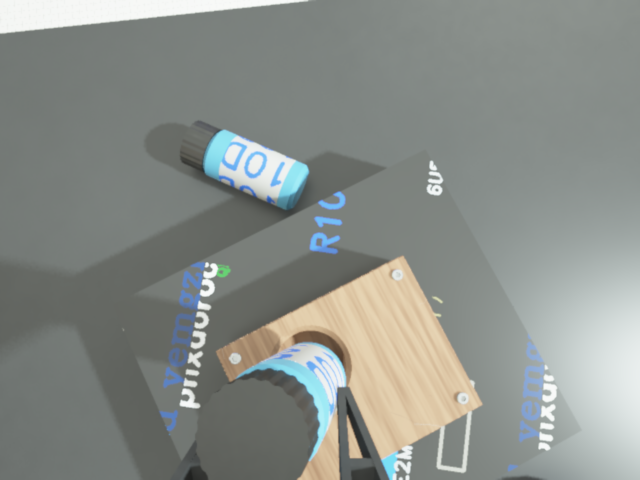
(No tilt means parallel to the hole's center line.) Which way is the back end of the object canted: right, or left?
It's canted left.

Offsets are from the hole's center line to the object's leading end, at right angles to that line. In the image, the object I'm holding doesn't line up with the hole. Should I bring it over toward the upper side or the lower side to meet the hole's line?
upper
